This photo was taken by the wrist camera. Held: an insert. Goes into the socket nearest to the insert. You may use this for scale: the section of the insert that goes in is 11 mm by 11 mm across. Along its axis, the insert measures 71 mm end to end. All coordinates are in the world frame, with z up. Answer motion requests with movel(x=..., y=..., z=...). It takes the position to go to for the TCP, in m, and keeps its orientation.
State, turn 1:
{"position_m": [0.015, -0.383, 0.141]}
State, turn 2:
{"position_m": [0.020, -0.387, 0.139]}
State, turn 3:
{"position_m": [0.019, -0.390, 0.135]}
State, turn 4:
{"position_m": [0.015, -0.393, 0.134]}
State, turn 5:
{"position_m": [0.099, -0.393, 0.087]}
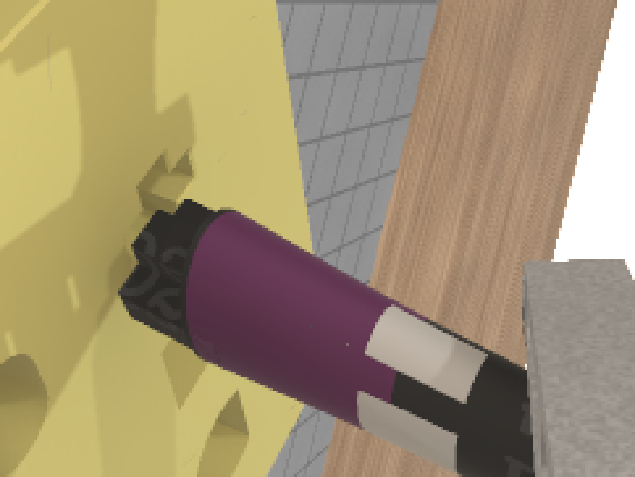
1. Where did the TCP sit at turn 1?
[0.015, -0.383, 0.141]

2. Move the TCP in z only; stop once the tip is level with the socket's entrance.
movel(x=0.099, y=-0.393, z=0.084)

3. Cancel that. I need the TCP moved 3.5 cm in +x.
movel(x=0.134, y=-0.393, z=0.087)
